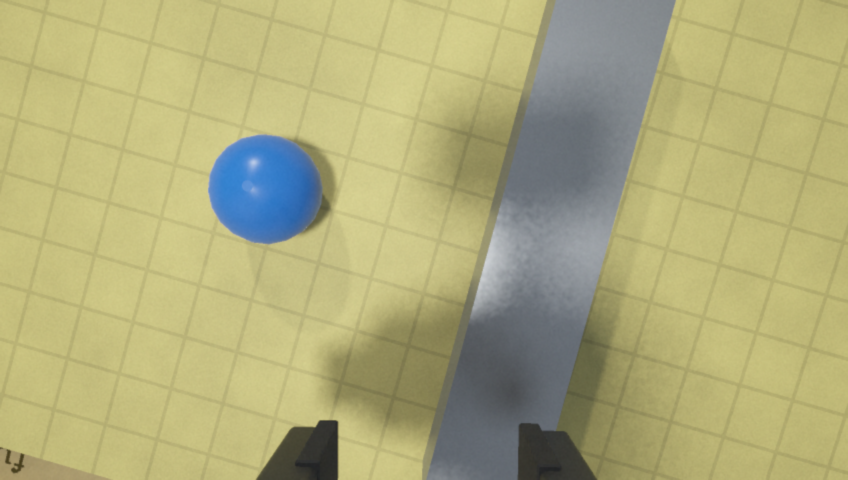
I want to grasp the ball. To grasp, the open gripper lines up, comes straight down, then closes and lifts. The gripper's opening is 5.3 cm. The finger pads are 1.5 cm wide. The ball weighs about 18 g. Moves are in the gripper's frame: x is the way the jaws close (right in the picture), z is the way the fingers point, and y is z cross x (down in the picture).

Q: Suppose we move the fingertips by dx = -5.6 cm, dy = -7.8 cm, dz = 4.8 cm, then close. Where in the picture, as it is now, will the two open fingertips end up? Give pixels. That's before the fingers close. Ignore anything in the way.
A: [219, 194] and [355, 195]

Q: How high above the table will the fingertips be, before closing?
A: 0.4 cm

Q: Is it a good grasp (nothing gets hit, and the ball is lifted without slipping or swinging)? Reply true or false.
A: true
